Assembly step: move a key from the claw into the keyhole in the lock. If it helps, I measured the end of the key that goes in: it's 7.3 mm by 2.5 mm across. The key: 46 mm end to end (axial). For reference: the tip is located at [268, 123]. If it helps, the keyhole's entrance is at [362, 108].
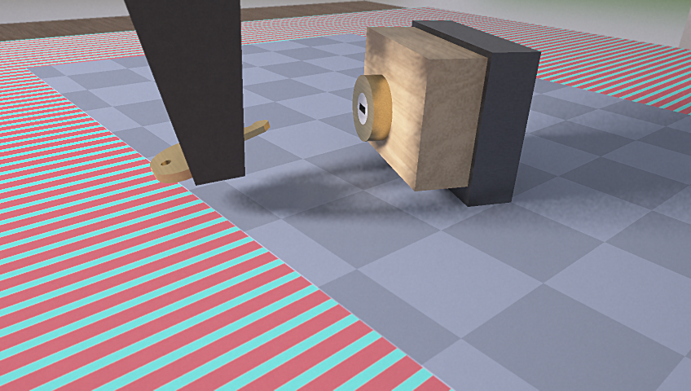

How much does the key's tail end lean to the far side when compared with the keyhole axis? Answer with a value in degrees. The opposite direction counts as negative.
-7
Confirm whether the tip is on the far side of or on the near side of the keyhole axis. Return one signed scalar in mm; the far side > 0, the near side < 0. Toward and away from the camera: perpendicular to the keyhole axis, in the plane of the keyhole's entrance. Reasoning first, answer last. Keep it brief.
Tip at [268, 123], keyhole at [362, 108]
Gap along the axis ≈ 42.5 mm
Pushed straight in, it lands at [372, 117]
Its miss has a component of 10.1 px to the near side
Scale that way ≈ 0.79 px/mm
Offset = 10.1 / 0.79 = 12.8 mm
=> -12.8
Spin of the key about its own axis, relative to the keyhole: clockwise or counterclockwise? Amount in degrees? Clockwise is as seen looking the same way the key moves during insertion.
2° counterclockwise
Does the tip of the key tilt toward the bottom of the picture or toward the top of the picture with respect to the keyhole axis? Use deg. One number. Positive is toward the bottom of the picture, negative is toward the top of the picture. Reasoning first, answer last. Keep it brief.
Tip at [268, 123]
30 mm back along its center line: [195, 155]
If it were straight, that would be at [186, 127]
The difference has a component of 27.9 px toward the bottom of the picture
At about 2.75 px/mm, that's 27.9 / 2.75 = 10.1 mm
Its tail end leans asin(10.1 / 30) = 20° that way, so its tip points toward the top of the picture
=> -20
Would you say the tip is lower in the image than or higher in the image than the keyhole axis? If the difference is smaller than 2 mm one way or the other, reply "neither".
lower
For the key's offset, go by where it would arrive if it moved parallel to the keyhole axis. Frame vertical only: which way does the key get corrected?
Toward the top
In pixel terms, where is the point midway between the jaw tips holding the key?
[216, 161]
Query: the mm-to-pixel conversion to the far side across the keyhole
0.8
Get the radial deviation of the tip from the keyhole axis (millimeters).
13.3
